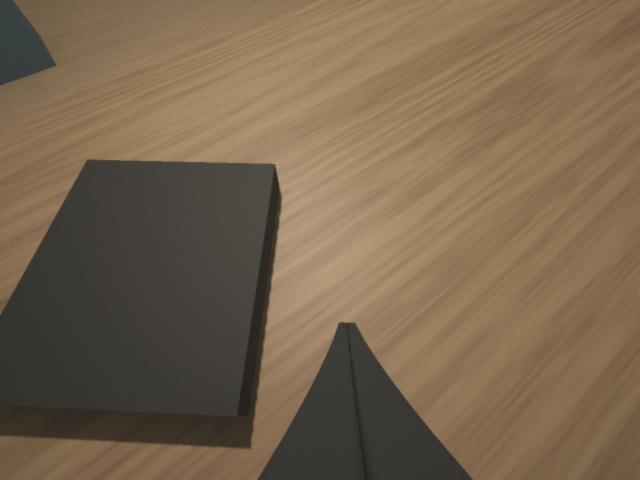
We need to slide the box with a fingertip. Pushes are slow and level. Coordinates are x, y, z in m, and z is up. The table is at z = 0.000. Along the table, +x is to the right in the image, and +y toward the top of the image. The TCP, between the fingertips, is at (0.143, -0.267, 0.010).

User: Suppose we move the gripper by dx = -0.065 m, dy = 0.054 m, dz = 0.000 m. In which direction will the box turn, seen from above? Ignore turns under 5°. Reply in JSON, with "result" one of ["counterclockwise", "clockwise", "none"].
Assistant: {"result": "counterclockwise"}

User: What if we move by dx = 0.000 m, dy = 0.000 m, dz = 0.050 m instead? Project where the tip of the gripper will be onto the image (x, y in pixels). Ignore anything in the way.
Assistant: (356, 290)

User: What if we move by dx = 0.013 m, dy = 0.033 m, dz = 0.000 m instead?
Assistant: (368, 262)

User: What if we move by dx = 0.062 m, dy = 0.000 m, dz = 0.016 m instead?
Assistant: (494, 317)
